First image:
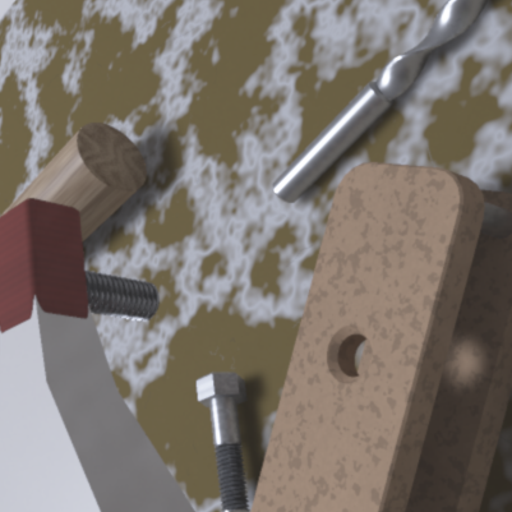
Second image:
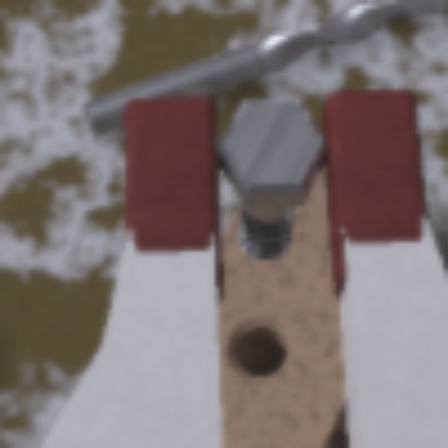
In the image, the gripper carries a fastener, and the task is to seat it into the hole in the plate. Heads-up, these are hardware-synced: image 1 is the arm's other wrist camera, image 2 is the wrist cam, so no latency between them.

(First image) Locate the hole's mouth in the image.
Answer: [349, 354]
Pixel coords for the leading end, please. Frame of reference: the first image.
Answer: [147, 301]
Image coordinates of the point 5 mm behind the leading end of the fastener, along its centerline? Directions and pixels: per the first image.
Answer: [120, 297]
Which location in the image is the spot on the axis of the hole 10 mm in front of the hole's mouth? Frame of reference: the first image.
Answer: [305, 344]
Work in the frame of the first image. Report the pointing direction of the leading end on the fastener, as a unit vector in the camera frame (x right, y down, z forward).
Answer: [0.84, 0.17, 0.52]
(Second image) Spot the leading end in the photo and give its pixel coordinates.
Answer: [265, 237]
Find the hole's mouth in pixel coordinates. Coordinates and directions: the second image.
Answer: [261, 349]
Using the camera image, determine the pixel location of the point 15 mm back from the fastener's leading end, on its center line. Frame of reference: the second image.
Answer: [269, 194]
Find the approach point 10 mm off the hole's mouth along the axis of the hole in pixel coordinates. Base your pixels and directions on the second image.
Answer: [258, 328]
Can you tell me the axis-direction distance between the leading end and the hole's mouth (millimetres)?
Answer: 44.1 mm
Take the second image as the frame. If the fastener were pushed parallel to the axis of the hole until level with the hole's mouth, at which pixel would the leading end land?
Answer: [276, 349]
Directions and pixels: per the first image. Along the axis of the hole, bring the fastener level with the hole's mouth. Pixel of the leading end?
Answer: [359, 350]
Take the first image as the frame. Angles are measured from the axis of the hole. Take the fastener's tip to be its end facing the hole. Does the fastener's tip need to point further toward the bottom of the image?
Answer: Yes
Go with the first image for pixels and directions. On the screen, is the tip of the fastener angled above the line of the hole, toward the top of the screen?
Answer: Yes
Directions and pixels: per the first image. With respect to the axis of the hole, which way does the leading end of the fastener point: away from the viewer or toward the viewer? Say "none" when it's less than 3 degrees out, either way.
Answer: Away
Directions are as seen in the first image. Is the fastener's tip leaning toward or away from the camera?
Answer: It's leaning away from the camera.
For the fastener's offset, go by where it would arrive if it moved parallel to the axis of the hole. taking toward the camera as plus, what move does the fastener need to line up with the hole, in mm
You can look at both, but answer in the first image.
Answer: -2.0 mm
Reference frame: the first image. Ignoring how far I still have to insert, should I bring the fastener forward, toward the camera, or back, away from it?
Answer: I should bring it back.
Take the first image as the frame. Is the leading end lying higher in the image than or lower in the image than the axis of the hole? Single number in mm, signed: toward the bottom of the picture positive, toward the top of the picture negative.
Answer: -0.9
